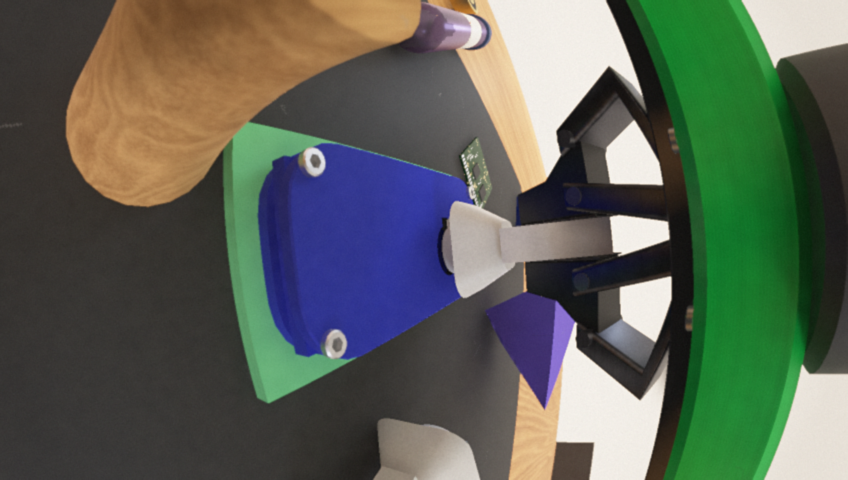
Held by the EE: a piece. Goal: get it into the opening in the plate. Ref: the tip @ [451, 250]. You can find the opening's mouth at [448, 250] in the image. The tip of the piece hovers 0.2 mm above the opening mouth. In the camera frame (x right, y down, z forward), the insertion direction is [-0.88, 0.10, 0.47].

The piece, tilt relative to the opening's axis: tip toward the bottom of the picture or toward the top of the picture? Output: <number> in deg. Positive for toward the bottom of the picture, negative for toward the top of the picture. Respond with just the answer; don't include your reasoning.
0.0

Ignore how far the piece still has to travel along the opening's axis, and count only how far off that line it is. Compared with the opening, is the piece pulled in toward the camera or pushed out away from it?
Pushed out

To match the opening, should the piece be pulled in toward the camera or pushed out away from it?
Pulled in

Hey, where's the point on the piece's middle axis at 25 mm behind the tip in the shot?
[524, 243]

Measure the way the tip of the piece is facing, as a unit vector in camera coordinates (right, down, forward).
[-0.88, 0.10, 0.47]

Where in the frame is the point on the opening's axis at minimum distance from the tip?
[448, 250]

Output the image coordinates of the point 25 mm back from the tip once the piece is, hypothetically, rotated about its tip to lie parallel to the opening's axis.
[524, 243]

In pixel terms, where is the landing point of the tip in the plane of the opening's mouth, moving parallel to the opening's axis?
[451, 250]
